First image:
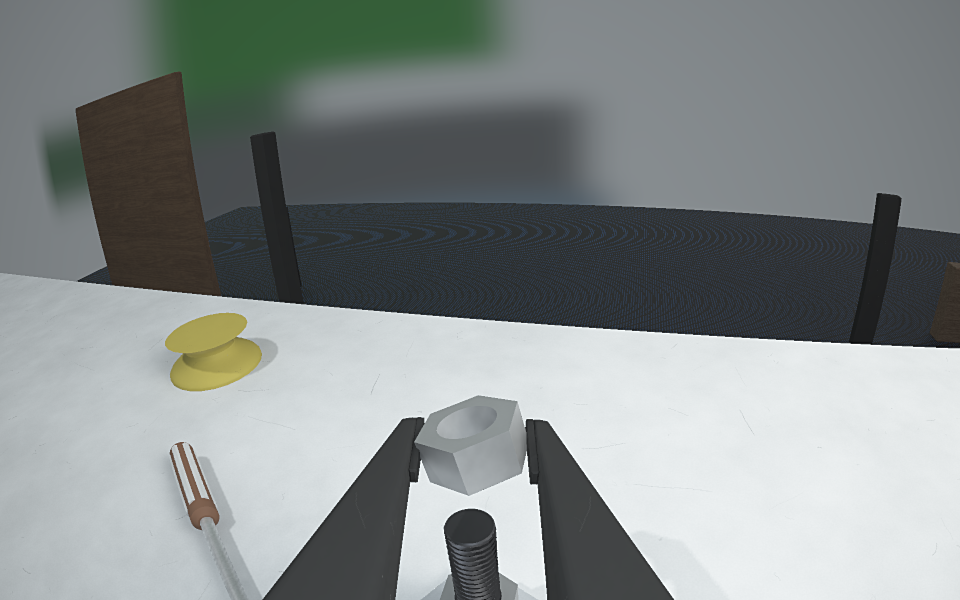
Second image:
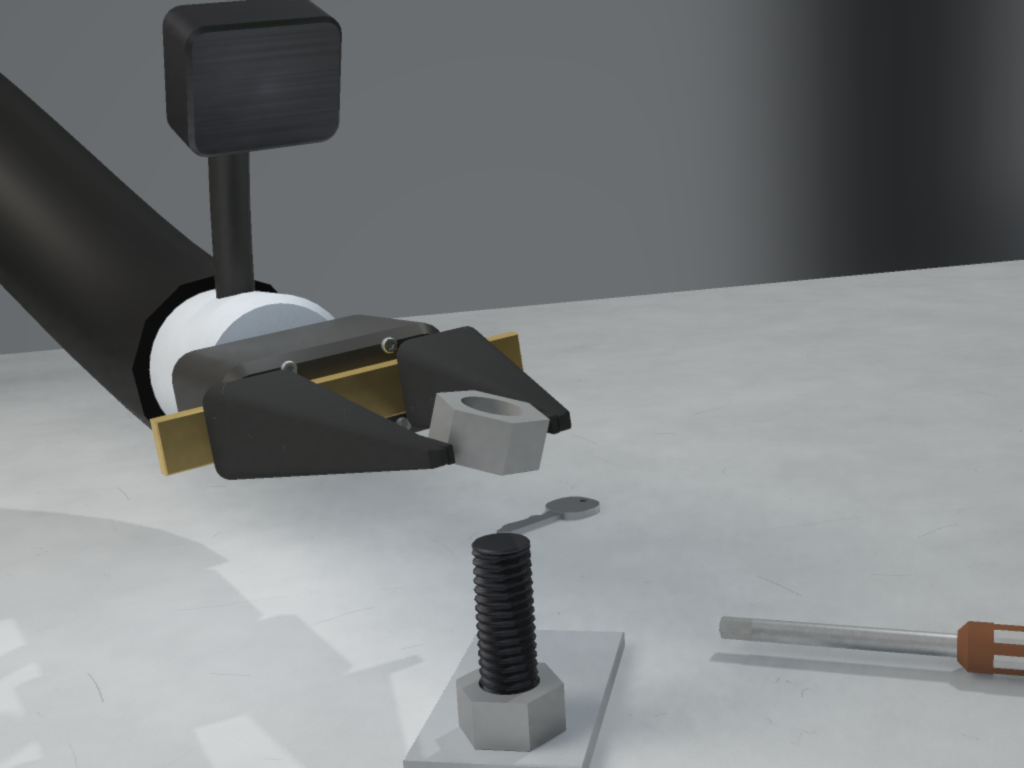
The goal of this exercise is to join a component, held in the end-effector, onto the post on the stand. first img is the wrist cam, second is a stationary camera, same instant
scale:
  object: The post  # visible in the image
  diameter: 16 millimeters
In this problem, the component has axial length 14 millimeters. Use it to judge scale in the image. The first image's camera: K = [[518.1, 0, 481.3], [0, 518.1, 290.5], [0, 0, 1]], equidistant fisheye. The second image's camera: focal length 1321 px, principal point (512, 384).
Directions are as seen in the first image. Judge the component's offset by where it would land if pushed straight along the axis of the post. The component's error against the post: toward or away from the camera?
Away
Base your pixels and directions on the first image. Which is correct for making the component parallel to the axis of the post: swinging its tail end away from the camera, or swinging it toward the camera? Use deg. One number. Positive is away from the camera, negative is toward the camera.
-9
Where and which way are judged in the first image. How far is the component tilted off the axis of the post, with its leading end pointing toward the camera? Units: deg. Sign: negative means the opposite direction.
9
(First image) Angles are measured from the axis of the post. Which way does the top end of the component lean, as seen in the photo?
Left
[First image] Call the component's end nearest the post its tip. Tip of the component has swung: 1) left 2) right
2
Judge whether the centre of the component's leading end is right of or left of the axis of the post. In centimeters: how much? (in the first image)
Right, 0.5 cm
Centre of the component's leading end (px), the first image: (480, 463)
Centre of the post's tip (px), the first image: (469, 525)
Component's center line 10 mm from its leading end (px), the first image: (470, 433)
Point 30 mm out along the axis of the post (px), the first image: (461, 451)
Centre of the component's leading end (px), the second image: (482, 457)
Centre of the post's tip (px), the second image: (500, 541)
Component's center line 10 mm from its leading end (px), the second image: (490, 419)
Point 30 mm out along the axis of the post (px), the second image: (493, 430)
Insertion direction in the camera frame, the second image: [0.06, 0.98, 0.20]
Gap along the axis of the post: 2.4 cm
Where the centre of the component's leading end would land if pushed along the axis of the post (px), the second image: (488, 547)
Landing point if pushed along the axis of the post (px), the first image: (485, 520)
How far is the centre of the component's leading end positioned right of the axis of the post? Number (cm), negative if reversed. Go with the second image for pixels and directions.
-0.3
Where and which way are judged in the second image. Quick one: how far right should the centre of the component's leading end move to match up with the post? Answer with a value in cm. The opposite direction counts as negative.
0.3
